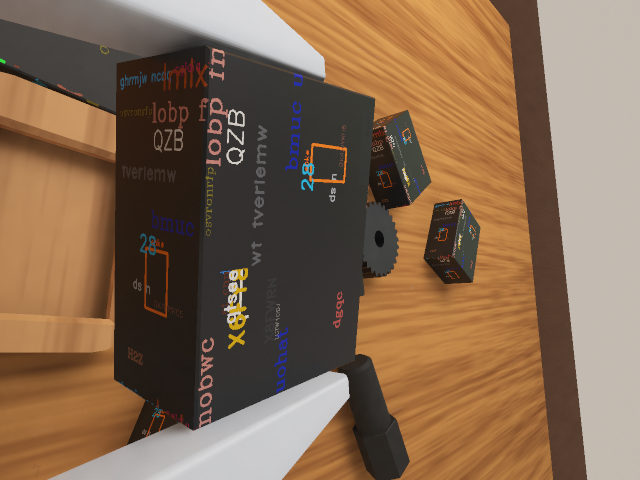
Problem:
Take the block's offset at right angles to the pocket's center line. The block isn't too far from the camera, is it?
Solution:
No, it isn't.
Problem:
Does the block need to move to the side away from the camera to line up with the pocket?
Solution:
Yes
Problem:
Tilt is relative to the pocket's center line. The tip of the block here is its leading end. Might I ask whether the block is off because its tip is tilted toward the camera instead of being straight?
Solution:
No
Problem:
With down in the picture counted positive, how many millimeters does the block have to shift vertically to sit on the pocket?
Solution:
-8.9 mm
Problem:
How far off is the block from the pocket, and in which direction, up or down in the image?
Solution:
8.9 mm down
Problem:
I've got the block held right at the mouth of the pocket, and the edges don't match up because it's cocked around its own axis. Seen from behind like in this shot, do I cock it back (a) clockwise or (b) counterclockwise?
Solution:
a
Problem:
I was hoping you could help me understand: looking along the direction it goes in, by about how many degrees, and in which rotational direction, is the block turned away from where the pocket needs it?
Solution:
14.0° counterclockwise
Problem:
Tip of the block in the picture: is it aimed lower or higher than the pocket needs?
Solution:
higher
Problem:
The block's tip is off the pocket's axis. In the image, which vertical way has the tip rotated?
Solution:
Up
